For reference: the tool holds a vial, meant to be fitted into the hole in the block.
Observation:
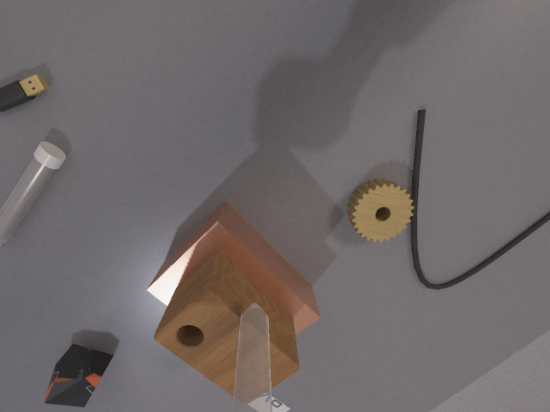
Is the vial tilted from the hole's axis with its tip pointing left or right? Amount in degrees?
Left, 1 degree
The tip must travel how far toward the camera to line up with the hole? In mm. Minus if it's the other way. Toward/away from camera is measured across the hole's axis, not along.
-28.5
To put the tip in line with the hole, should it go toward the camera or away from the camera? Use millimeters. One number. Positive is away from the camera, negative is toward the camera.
28.5
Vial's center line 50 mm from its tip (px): (252, 381)
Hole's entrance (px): (190, 336)
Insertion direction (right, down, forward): [0.01, -0.47, 0.88]
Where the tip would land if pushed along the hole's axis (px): (254, 303)
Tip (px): (254, 305)
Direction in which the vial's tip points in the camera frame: [0.00, -0.46, 0.89]
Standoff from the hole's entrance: 2.2 mm
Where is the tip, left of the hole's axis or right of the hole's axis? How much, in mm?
Right, 29.8 mm
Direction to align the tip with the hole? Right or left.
Left
